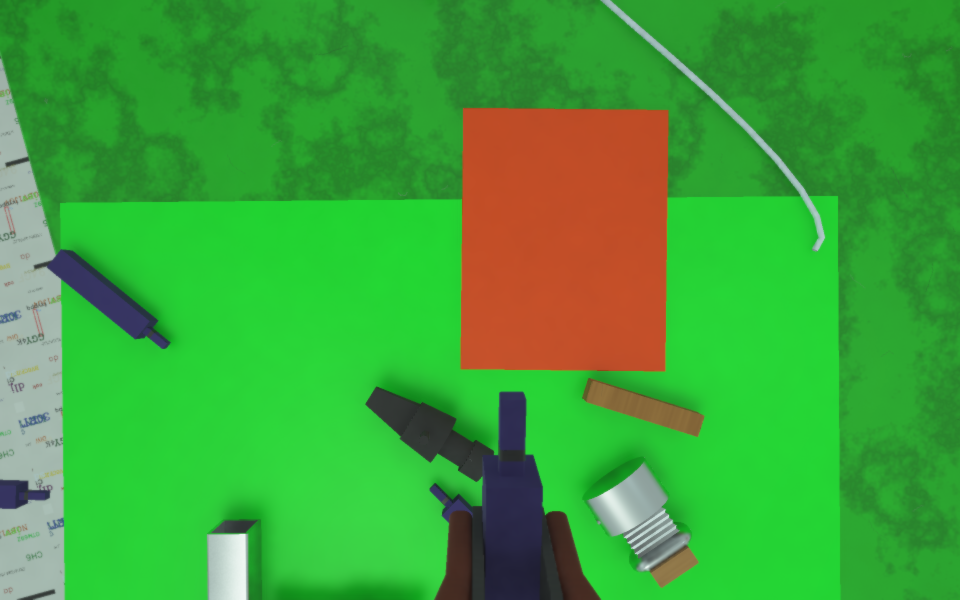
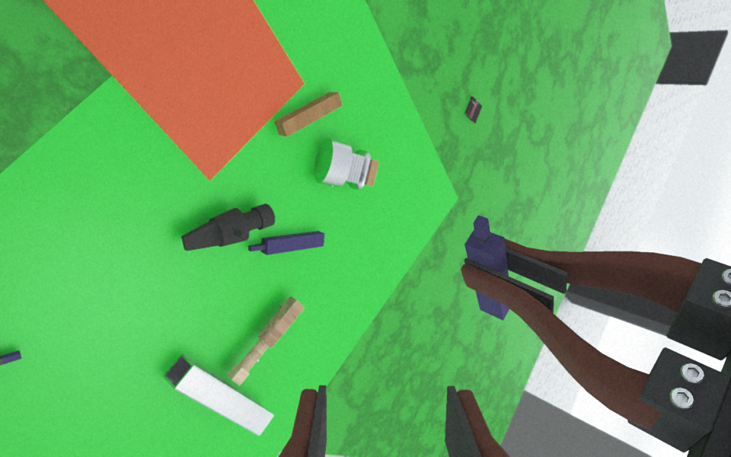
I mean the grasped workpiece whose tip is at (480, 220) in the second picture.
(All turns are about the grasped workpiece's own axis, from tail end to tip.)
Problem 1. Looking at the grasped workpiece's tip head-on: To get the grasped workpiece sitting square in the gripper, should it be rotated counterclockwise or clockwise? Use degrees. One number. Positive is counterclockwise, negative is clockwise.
-1.8
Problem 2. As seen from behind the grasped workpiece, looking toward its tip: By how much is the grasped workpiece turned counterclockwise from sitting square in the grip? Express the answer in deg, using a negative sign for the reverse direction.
-1.8
